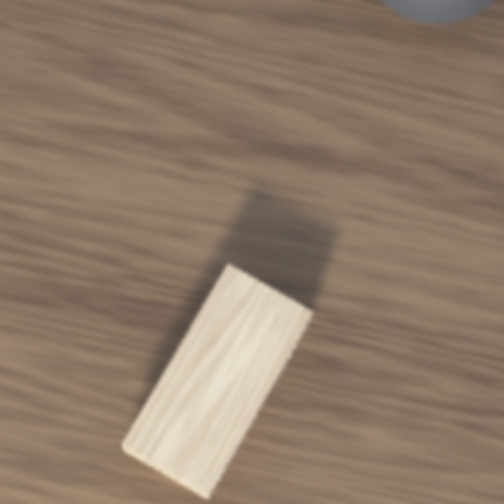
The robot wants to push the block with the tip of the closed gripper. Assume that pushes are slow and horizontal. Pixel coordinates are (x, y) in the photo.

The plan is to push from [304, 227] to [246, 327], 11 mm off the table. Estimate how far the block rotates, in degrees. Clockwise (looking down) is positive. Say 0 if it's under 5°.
0
